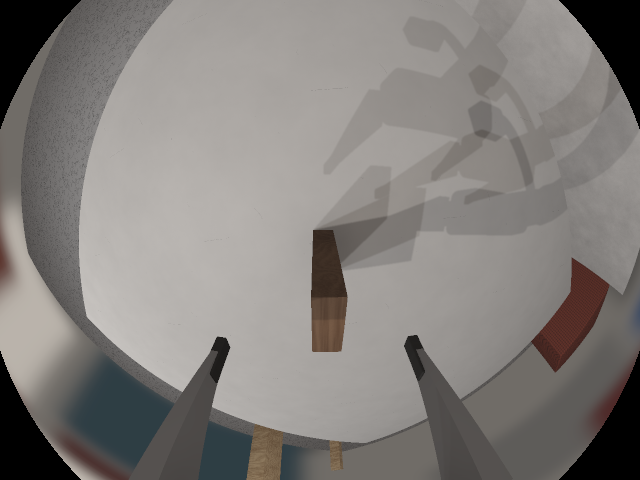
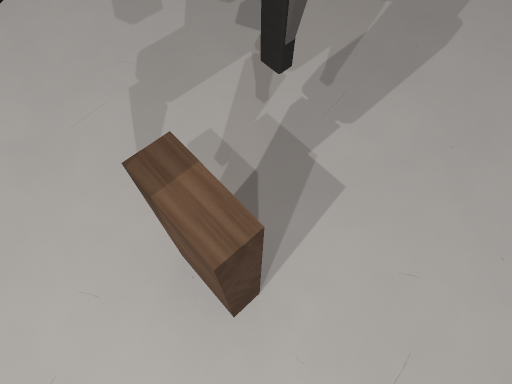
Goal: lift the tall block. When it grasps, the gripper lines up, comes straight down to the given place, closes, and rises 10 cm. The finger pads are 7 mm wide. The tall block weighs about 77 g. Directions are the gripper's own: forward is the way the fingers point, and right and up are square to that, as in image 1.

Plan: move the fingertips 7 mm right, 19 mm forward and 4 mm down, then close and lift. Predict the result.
The fingers miss it, and close on air.

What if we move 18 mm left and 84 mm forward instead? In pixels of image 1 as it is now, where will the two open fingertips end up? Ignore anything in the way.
(240, 269) and (353, 270)

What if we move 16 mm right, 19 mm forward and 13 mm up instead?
(256, 307) and (422, 302)

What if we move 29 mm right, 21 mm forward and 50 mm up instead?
(271, 250) and (453, 248)

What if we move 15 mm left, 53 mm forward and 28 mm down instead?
(239, 316) and (359, 317)

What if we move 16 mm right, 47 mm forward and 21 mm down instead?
(271, 316) and (398, 312)

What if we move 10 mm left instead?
(213, 340) and (388, 343)

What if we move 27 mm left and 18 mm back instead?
(179, 358) and (366, 372)
